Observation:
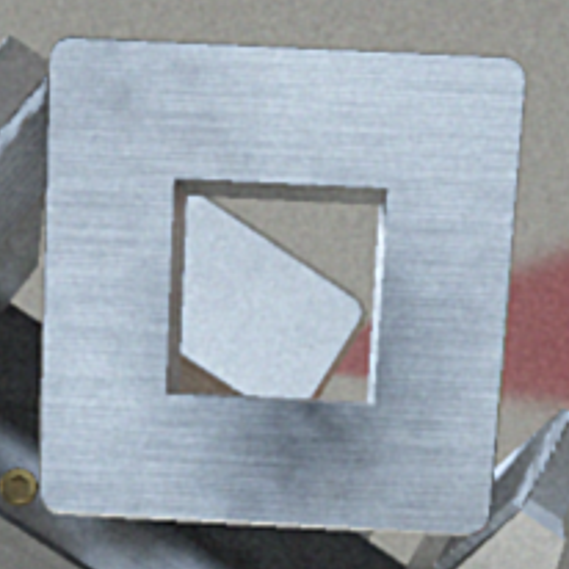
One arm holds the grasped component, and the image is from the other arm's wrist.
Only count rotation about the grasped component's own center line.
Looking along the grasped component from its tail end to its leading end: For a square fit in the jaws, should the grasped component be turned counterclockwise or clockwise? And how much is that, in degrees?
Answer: Counterclockwise, 30.4 degrees
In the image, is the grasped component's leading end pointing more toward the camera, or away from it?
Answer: Toward
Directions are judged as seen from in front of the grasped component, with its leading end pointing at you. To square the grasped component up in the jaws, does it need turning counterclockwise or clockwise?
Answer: Clockwise
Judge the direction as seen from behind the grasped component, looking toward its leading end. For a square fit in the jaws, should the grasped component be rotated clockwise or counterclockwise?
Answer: Counterclockwise
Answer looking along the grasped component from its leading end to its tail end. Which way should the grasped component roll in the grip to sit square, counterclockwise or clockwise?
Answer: Clockwise
